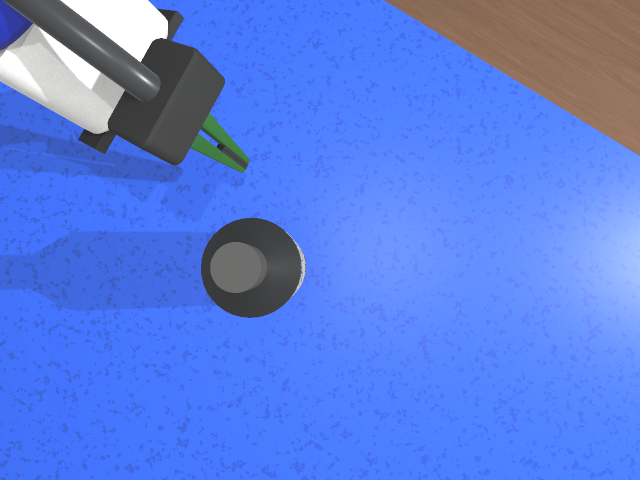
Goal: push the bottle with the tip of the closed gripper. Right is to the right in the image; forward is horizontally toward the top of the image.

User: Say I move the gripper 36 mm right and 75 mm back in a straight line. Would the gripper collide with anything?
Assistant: Yes.
